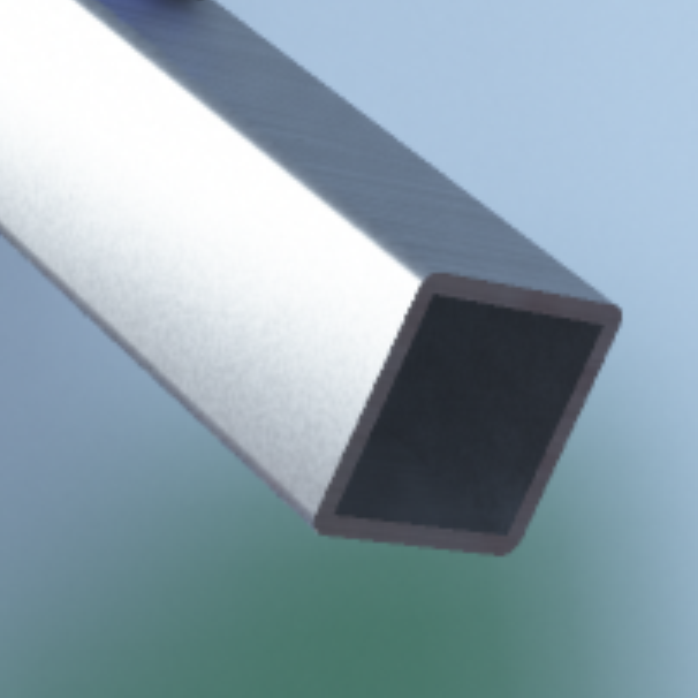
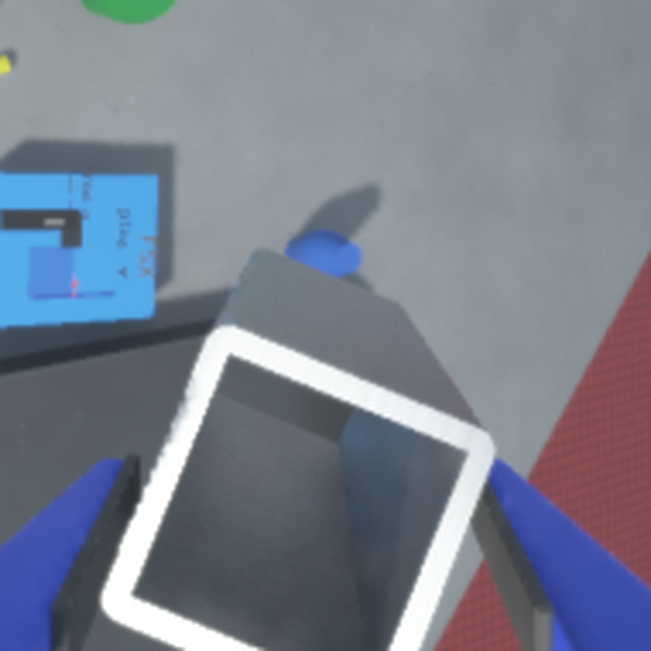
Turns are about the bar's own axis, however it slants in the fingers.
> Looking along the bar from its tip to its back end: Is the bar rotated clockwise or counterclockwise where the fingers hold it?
Counterclockwise
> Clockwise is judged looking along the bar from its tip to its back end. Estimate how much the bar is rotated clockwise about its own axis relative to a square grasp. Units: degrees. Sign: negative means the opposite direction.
-22
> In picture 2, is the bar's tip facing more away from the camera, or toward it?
Away
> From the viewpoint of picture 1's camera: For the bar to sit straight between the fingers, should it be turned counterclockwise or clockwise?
Clockwise
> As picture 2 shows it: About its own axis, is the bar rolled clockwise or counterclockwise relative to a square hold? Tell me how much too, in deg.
Clockwise, 22°
